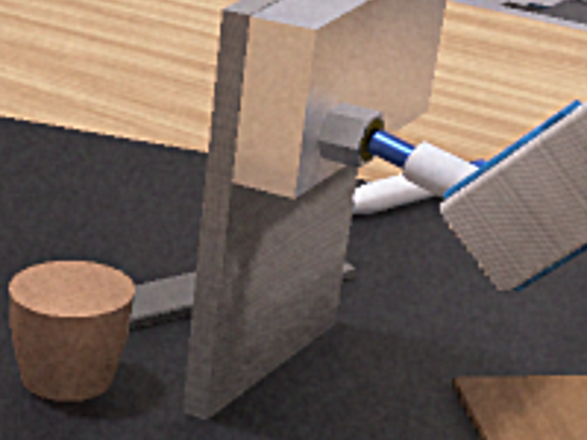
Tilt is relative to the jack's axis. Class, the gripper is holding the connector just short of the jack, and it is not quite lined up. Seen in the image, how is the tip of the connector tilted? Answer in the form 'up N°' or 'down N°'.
up 11°
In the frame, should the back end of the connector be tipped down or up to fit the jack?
up
